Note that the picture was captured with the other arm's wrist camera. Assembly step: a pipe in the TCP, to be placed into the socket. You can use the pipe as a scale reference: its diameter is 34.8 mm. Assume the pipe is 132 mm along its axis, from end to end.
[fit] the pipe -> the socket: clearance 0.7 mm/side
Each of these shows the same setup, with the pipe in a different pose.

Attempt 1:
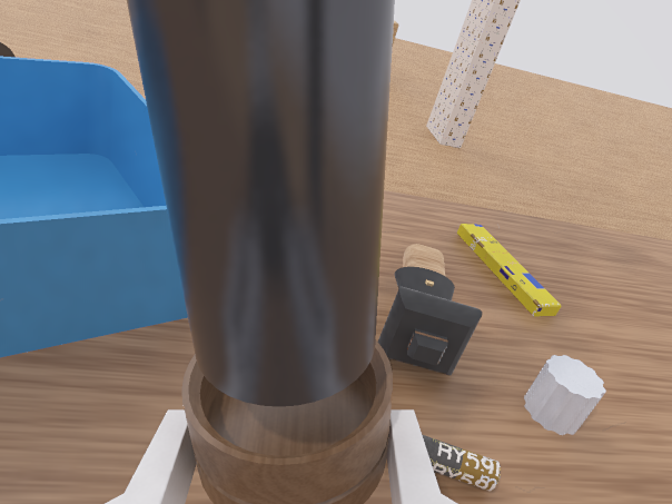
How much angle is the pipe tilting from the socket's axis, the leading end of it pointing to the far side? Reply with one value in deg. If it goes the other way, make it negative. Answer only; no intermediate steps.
0
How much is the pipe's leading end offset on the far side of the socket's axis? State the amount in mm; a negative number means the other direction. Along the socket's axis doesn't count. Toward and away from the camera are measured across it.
0
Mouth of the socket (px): [288, 374]
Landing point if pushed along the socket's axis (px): [288, 374]

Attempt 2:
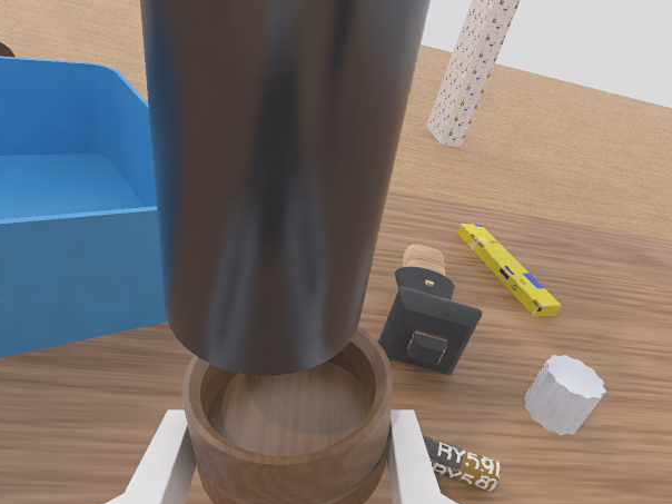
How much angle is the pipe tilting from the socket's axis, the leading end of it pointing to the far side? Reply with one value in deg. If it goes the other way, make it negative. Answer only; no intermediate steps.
5
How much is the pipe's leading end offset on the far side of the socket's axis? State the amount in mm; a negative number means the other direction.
-2
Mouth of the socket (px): [288, 374]
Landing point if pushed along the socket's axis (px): [272, 382]

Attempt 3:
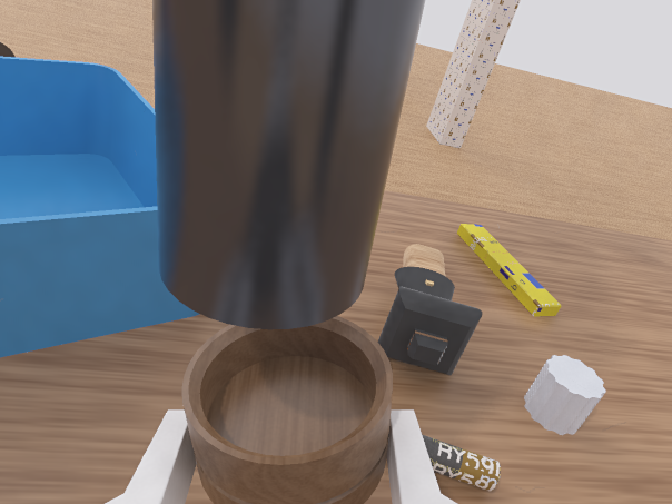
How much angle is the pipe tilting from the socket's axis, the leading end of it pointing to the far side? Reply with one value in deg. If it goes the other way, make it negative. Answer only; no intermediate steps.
-1
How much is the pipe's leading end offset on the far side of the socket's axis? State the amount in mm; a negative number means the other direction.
-2
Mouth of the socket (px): [288, 374]
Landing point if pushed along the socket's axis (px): [274, 383]

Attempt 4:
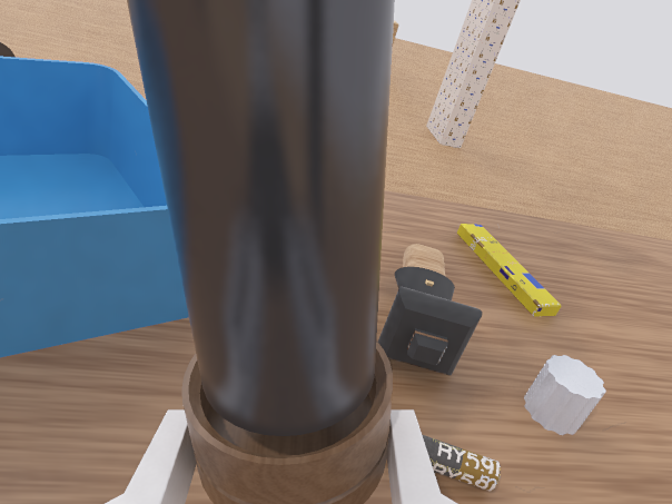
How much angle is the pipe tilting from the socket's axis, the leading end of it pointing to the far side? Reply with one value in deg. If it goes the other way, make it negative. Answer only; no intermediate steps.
0
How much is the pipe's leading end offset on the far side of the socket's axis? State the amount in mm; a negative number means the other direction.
0
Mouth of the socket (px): [288, 374]
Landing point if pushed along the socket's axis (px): [289, 374]

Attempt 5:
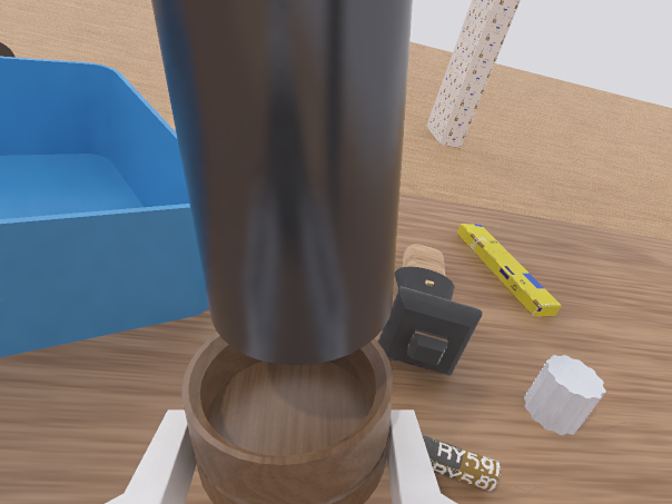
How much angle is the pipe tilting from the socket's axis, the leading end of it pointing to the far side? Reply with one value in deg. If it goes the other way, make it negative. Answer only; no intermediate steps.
1
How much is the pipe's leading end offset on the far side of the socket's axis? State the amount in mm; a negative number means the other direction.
3
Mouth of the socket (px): [288, 374]
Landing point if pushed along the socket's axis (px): [304, 363]

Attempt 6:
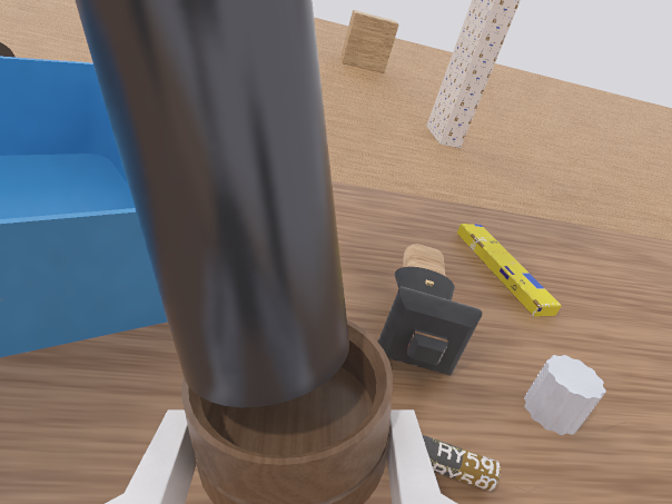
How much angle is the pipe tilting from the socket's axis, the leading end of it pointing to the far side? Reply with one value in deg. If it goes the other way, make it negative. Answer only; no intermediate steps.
-8
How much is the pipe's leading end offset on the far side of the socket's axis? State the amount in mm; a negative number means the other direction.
5
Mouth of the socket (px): [288, 374]
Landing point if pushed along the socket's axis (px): [267, 359]

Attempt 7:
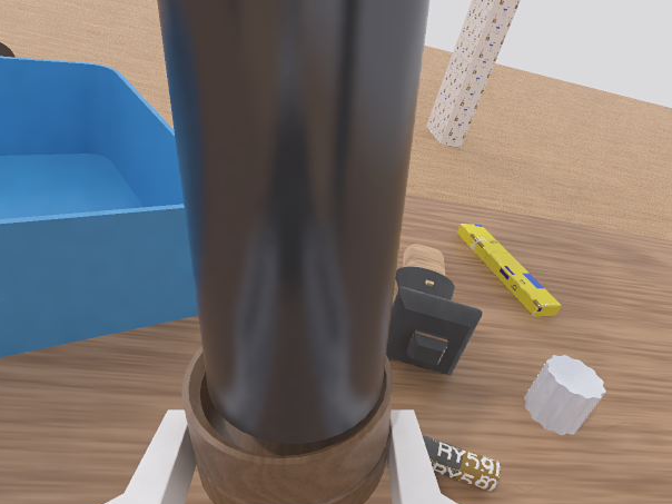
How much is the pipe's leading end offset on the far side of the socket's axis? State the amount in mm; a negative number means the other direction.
-2
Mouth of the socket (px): [288, 374]
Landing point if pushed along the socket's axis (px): [296, 381]

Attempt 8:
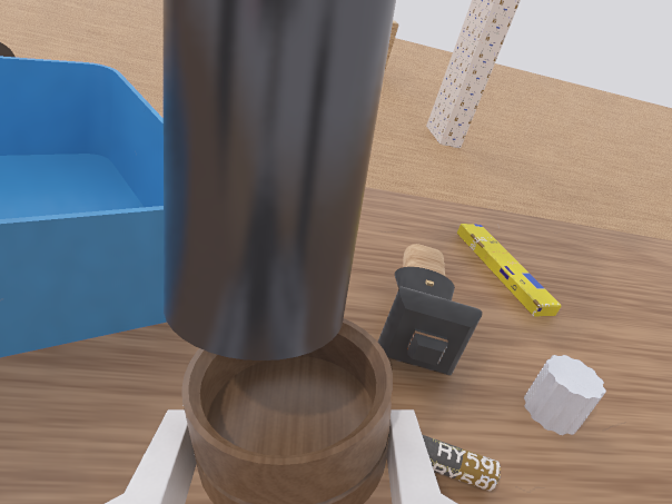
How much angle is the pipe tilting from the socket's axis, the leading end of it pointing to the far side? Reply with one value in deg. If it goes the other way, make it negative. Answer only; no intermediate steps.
-7
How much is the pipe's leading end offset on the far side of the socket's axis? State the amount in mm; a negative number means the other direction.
5
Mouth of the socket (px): [288, 374]
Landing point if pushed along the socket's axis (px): [261, 360]
